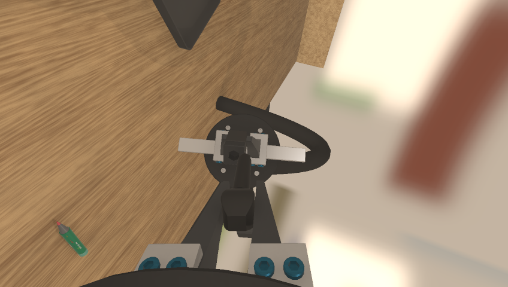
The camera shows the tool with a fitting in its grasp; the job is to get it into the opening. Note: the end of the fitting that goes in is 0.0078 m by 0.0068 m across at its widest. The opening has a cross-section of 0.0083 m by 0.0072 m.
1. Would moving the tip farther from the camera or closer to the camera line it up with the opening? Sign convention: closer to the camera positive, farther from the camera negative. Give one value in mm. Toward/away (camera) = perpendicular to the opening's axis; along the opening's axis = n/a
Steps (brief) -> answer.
Tip at [244, 157], opening at [233, 155]
Gap along the axis ≈ 2.4 mm
Pushed straight in, it lands at [245, 155]
Its miss has a component of 2.3 px closer to the camera
Scale that way ≈ 1.28 px/mm
Offset = 2.3 / 1.28 = 1.8 mm
=> -1.8
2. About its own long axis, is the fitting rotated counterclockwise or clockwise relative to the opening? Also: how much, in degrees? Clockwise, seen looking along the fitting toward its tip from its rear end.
6 degrees counterclockwise
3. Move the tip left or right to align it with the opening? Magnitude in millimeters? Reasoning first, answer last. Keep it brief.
Tip at [244, 157], opening at [233, 155]
Gap along the axis ≈ 2.4 mm
Pushed straight in, it lands at [245, 155]
Its miss has a component of 11.3 px right
Scale that way ≈ 1.51 px/mm
Offset = 11.3 / 1.51 = 7.5 mm
=> 7.5 mm left
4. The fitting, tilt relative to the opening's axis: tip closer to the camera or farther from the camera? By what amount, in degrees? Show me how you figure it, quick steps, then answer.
Tip at [244, 157]
50 mm back along its center line: [238, 212]
If it were straight, that would be at [234, 216]
The difference has a component of 5.1 px closer to the camera
At about 1.62 px/mm, that's 5.1 / 1.62 = 3.1 mm
Its rear end leans asin(3.1 / 50) = 4° that way, so its tip points farther from the camera
=> 4 degrees farther
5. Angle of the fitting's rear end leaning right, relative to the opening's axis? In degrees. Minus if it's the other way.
1
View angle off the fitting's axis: 29 degrees
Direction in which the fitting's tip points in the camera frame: [0.02, -0.42, 0.91]
